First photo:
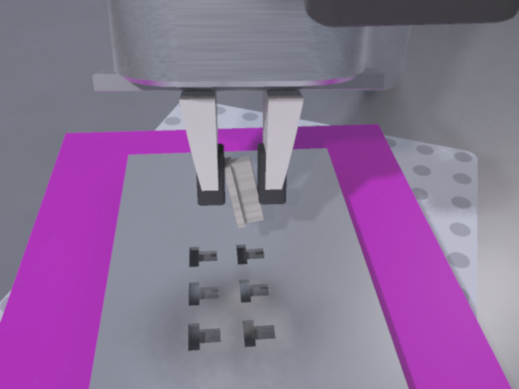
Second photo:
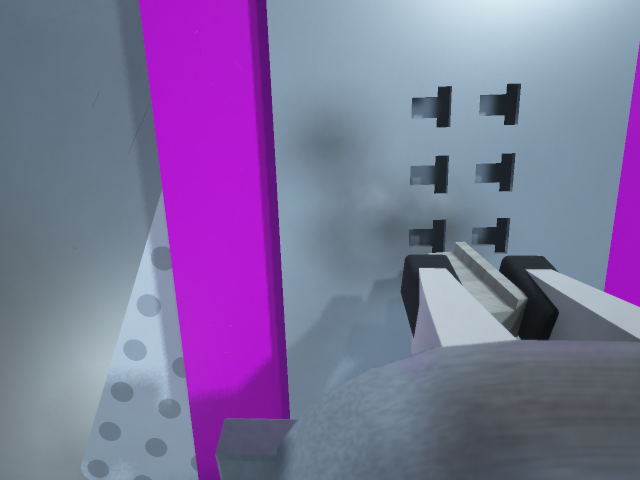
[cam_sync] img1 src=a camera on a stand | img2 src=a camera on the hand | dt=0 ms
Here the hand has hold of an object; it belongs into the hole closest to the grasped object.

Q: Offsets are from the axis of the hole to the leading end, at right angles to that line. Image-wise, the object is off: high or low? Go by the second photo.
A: Low

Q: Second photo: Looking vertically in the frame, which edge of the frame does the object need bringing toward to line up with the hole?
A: The top edge

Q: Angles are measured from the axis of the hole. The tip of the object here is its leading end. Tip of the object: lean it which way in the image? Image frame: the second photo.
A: Right

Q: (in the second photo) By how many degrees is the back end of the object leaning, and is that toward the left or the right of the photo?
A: 12°, toward the right.

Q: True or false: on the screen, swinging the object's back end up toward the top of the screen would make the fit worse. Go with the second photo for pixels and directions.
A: False

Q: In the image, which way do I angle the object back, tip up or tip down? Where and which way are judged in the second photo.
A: Tip down

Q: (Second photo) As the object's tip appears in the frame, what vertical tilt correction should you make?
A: Tip tilted down
